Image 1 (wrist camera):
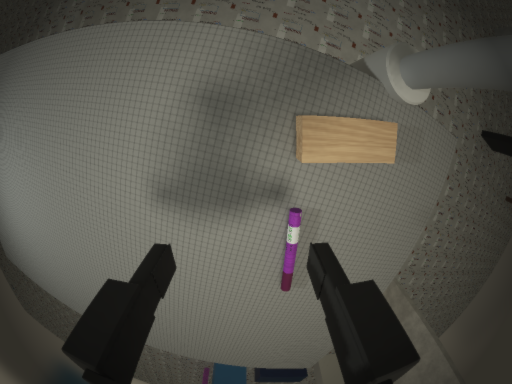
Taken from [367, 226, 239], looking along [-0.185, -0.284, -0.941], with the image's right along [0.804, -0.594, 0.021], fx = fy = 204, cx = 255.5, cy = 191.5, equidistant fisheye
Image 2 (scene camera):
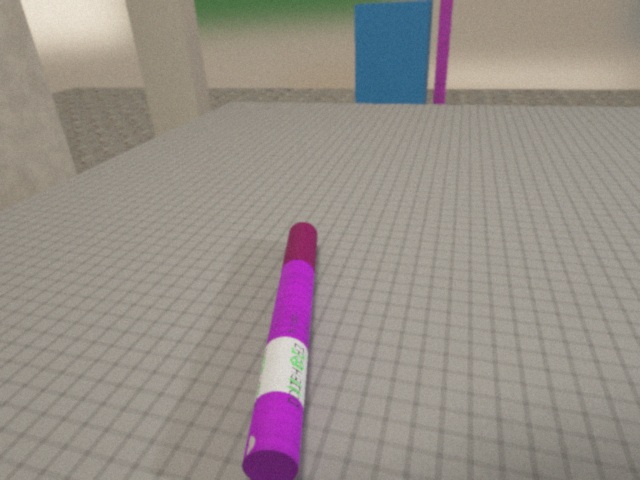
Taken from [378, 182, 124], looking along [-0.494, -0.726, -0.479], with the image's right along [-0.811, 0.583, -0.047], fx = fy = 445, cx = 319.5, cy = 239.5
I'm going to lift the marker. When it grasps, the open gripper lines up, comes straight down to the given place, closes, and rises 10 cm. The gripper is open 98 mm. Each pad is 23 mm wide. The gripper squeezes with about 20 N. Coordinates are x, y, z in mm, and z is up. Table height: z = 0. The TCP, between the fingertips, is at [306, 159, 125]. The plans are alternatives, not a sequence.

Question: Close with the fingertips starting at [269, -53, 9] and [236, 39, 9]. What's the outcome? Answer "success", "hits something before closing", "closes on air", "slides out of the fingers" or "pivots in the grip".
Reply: slides out of the fingers

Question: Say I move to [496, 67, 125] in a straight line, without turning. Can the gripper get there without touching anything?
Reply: Yes.

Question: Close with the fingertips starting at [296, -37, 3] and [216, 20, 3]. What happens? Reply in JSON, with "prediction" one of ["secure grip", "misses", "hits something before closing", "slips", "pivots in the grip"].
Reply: {"prediction": "secure grip"}

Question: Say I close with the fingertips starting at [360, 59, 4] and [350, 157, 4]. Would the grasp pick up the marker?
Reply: No.

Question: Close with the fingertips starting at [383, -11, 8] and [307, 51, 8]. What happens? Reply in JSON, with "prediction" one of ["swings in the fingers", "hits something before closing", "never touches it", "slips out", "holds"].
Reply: {"prediction": "hits something before closing"}

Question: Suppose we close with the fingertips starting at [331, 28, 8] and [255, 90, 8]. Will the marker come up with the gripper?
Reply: Yes.

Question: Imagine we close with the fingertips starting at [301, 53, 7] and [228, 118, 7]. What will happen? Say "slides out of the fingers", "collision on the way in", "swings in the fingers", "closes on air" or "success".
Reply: collision on the way in

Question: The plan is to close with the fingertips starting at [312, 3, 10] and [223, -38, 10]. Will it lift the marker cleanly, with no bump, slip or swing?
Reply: No.

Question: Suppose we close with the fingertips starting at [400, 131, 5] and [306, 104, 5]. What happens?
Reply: A finger hits the block on the way in.
